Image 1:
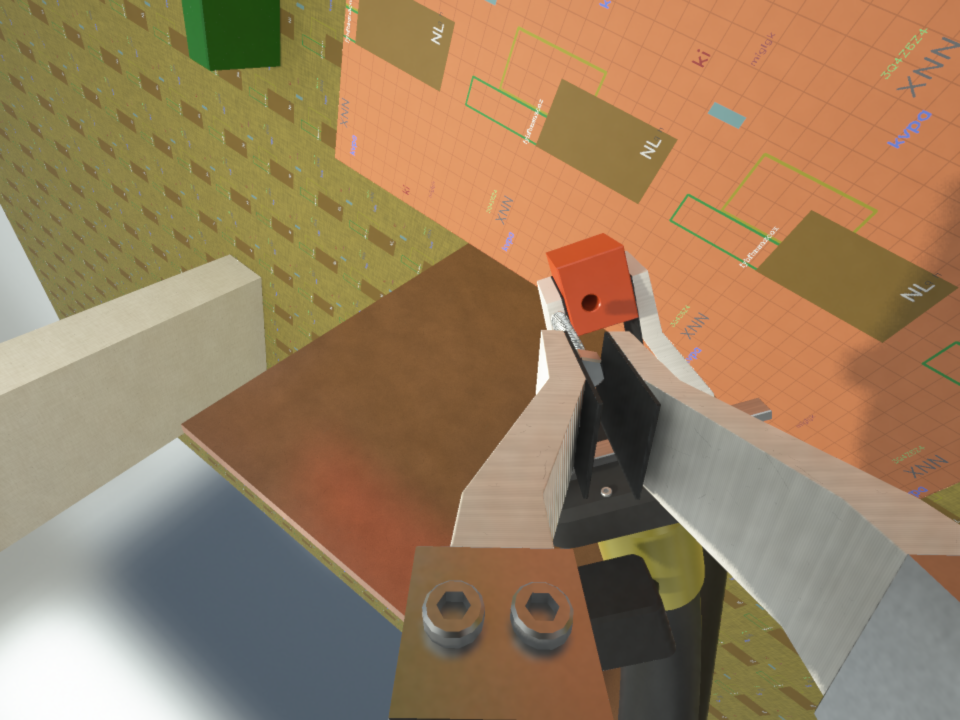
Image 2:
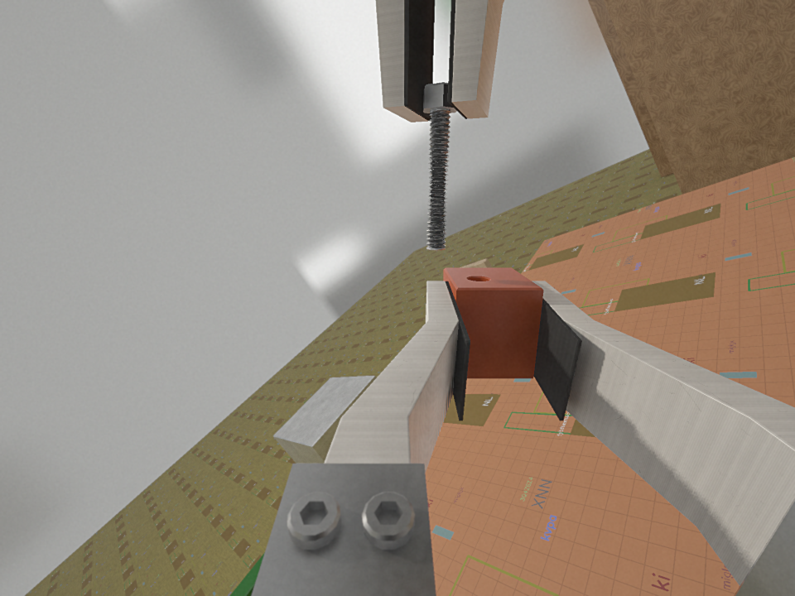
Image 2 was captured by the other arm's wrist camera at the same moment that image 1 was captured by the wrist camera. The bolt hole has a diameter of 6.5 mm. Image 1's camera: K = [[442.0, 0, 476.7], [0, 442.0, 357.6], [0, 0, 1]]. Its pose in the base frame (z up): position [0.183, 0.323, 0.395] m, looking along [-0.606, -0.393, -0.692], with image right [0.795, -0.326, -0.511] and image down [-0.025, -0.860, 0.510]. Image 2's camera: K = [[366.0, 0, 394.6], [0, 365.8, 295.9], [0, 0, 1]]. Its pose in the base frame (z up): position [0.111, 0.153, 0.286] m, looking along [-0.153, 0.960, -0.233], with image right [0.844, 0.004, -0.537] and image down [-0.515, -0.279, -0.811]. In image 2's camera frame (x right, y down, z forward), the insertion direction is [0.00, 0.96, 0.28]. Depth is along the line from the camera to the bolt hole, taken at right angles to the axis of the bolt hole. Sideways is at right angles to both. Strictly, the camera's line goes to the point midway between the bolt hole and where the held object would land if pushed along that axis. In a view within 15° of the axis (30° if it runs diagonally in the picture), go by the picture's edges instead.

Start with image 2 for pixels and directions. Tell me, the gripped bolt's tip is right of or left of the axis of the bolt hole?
left
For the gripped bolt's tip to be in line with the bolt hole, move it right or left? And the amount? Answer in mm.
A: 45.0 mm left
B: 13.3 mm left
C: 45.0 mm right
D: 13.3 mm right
D
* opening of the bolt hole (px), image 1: [590, 303]
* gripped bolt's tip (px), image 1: [558, 319]
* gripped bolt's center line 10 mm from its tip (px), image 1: [563, 329]
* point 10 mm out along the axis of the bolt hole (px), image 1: [597, 312]
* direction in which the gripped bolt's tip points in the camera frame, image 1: [0.00, -0.41, 0.91]
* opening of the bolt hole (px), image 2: [478, 278]
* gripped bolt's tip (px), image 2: [435, 249]
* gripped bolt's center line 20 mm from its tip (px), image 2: [438, 180]
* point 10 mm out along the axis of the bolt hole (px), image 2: [480, 246]
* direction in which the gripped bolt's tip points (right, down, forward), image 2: [0.00, 0.96, 0.27]
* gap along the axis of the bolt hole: 8.9 mm
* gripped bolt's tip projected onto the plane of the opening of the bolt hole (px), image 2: [435, 277]
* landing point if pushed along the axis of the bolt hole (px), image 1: [554, 311]
